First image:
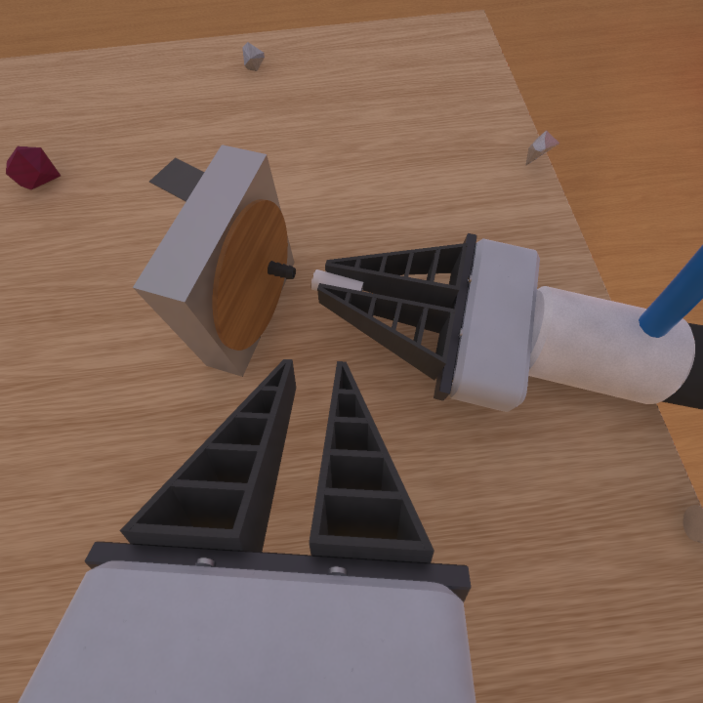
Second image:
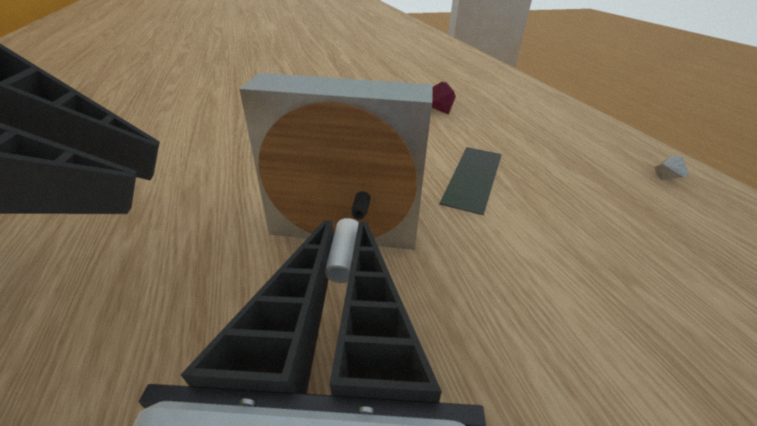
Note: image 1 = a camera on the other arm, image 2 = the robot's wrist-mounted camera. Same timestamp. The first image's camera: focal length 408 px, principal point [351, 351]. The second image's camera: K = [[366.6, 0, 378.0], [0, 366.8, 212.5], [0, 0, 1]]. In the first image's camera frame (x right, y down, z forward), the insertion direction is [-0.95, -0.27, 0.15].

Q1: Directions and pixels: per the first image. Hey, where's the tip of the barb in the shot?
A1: [293, 273]
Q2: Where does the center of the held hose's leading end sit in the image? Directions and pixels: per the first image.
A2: [313, 279]
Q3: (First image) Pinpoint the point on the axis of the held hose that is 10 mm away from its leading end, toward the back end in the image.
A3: [330, 283]
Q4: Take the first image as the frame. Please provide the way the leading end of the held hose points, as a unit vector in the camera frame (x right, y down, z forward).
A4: [-0.96, -0.27, 0.05]
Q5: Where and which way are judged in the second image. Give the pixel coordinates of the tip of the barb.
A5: [358, 214]
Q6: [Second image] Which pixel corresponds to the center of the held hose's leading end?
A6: [349, 227]
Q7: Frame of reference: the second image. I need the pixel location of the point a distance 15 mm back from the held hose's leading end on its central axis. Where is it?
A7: [344, 250]
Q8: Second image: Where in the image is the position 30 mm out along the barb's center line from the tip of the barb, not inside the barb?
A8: [347, 254]
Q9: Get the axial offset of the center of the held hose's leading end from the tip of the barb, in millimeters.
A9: 13.9 mm
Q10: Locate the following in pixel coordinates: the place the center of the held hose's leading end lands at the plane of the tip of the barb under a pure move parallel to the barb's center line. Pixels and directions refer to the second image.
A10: [354, 209]
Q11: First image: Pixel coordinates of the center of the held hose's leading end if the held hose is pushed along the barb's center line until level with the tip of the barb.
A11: [291, 273]
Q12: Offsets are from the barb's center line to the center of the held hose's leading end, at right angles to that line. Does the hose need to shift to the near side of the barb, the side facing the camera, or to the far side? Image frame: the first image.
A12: far
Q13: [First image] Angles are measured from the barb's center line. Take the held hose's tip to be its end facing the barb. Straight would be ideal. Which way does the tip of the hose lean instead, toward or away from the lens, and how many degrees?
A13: Toward the lens, 5°
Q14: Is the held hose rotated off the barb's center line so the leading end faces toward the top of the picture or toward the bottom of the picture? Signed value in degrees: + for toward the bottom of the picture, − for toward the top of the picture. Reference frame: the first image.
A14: -1
